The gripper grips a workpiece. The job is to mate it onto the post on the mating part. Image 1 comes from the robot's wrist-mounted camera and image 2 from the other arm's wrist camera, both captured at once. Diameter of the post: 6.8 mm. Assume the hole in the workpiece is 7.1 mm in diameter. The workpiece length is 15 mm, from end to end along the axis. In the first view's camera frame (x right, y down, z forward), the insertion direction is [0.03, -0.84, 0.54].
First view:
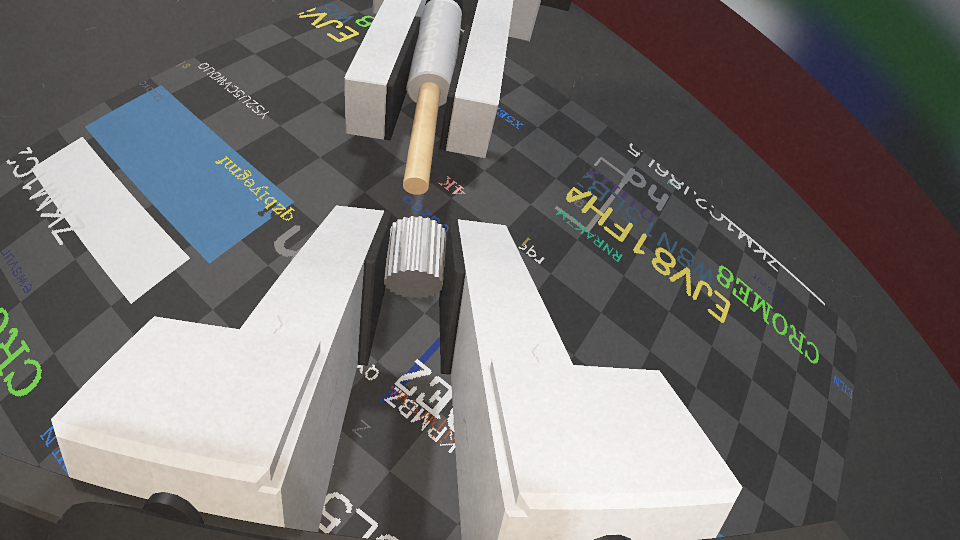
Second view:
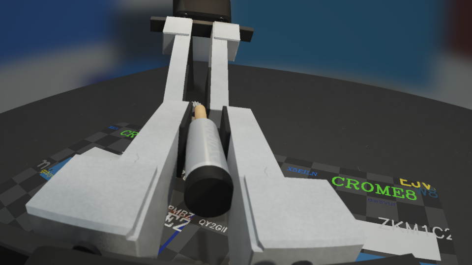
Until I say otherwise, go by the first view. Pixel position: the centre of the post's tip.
[415, 186]
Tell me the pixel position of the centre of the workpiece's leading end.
[417, 232]
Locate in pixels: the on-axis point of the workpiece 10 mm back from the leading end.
[415, 265]
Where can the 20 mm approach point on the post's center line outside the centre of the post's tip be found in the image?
[407, 248]
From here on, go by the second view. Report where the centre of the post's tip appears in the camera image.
[199, 110]
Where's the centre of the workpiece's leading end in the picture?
[195, 116]
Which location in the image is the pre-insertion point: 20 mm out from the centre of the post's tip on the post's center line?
[199, 102]
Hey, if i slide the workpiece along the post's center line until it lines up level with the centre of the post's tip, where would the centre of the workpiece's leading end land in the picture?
[195, 121]
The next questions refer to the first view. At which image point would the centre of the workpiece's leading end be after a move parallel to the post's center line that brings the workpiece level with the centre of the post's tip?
[421, 204]
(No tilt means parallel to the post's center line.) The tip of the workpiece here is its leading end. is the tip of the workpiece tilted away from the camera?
no
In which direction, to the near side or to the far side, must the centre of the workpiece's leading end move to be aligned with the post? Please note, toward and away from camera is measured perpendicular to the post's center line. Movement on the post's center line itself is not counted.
Near side
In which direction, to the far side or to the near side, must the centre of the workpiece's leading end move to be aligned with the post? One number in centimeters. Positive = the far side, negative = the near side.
-0.73
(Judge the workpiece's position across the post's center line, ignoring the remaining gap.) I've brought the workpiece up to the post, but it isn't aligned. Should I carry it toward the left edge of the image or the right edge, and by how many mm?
The left edge, 2.1 mm
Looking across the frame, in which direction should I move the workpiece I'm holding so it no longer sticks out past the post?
To the left.
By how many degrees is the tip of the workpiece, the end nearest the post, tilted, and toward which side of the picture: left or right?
2° to the left
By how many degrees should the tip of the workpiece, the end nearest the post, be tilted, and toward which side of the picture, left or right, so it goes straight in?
2° to the right
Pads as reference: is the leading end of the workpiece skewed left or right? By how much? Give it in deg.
2° left
